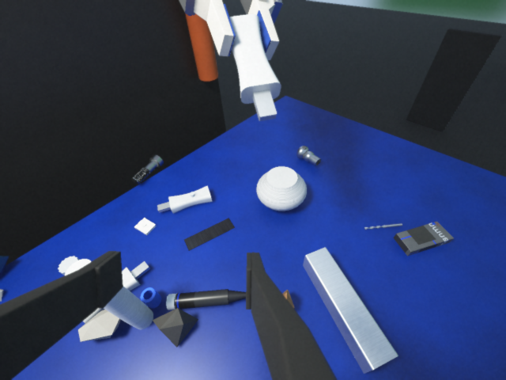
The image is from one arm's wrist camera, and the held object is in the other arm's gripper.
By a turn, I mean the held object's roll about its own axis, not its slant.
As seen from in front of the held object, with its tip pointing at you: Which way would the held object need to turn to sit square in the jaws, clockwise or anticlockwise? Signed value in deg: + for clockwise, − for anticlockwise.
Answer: 17
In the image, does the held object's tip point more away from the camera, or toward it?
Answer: Toward
